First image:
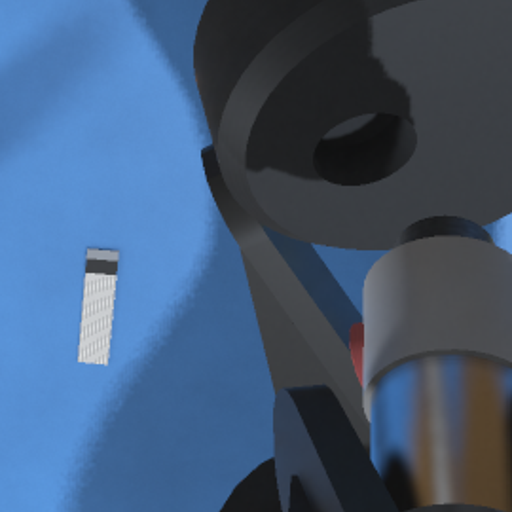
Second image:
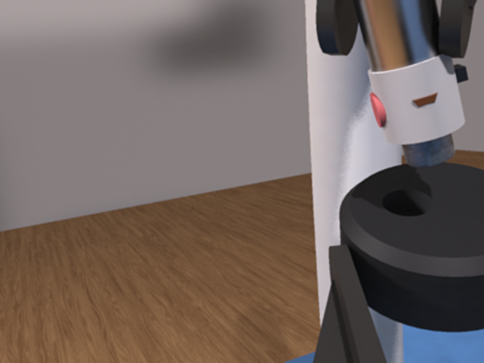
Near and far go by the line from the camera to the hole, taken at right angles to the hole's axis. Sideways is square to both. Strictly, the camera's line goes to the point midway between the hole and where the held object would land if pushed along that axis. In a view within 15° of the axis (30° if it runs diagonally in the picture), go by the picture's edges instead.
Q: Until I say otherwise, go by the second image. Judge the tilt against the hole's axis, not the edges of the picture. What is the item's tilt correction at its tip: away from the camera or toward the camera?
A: The tip needs 8° away from the camera.

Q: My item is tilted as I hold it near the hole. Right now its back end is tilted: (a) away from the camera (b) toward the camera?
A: a

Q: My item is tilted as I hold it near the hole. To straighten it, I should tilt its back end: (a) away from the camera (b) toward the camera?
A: b

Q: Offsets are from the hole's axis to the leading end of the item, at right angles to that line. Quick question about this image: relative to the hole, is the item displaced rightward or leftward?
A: It's displaced rightward.

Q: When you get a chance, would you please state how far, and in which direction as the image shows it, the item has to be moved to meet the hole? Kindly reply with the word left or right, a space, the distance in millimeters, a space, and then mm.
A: left 3.9 mm

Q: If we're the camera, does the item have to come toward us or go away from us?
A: away from us

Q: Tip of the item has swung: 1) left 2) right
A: 2

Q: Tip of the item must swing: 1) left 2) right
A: 1

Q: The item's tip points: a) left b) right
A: b
